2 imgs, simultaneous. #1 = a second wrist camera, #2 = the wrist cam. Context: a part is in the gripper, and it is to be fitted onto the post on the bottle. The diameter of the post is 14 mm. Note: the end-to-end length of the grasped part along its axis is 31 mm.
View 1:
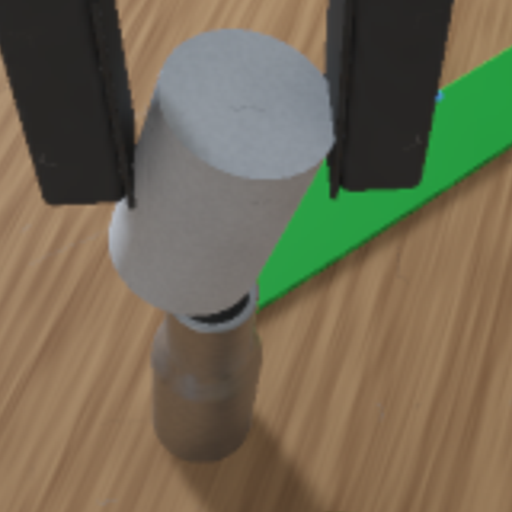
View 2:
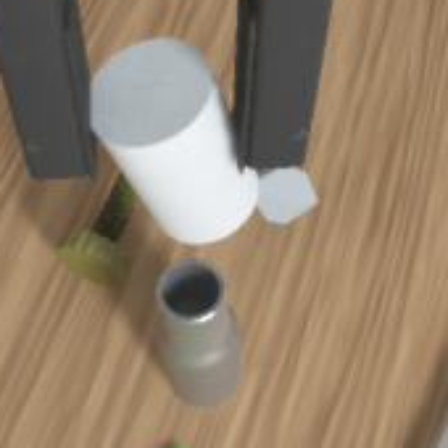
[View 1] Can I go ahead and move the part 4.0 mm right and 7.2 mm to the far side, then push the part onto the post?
No. Tilt the part's tail end 11.8° left, pivoting on its bottom. Then make that move, and push it straight on.
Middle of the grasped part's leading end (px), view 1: (185, 247)
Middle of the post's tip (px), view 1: (212, 289)
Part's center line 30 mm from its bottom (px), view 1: (247, 107)
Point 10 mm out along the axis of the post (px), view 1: (214, 255)
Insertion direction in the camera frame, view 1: [0.02, 0.57, 0.82]
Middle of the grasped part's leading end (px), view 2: (204, 193)
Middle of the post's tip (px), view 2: (190, 289)
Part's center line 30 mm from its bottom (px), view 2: (150, 95)
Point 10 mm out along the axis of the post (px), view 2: (186, 267)
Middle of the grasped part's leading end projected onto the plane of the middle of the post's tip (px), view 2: (211, 256)
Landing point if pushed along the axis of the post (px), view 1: (182, 332)
